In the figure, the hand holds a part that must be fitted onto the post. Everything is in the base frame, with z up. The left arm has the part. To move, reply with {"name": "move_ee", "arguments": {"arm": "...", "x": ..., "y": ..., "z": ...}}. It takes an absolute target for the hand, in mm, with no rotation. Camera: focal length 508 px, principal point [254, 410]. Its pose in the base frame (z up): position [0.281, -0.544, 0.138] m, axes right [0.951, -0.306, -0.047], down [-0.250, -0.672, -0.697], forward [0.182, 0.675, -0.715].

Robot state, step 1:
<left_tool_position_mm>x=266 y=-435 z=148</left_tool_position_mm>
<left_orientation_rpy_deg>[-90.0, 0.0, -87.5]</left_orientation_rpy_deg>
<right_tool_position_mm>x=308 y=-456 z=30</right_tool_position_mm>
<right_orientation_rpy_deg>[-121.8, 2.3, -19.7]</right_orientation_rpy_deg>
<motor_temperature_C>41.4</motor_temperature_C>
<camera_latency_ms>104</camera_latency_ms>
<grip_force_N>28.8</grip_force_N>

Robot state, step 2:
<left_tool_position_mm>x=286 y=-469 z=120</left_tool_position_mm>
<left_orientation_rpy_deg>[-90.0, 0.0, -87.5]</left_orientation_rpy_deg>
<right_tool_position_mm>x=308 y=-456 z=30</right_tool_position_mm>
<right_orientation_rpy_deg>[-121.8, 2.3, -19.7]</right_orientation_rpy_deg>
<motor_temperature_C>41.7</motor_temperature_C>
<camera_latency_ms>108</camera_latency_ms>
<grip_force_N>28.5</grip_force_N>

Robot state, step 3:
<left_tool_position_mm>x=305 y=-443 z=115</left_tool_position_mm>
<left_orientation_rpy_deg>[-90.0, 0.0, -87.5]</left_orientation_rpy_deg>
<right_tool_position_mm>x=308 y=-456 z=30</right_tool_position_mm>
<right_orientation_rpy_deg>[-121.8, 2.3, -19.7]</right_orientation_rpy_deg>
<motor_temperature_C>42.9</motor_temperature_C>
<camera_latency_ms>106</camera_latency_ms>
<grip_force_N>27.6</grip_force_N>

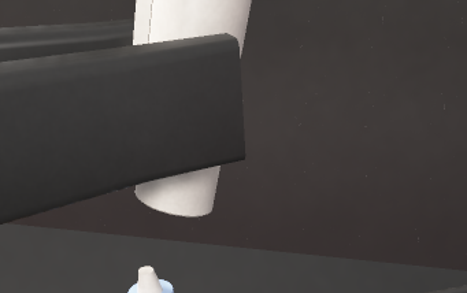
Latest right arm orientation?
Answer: [-121.8, 2.3, -19.7]
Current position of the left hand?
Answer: x=305 y=-443 z=115
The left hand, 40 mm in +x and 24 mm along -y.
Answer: {"name": "move_ee", "arguments": {"arm": "left", "x": 345, "y": -467, "z": 115}}
